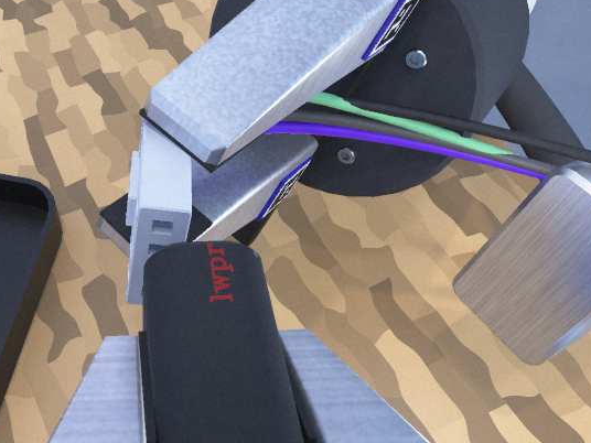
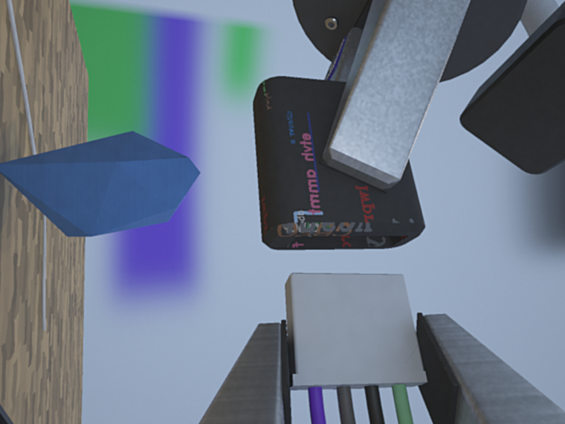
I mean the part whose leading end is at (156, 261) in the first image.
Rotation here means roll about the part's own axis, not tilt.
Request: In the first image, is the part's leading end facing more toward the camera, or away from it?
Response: Toward
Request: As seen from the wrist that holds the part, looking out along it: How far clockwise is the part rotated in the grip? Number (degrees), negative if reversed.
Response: 11.4
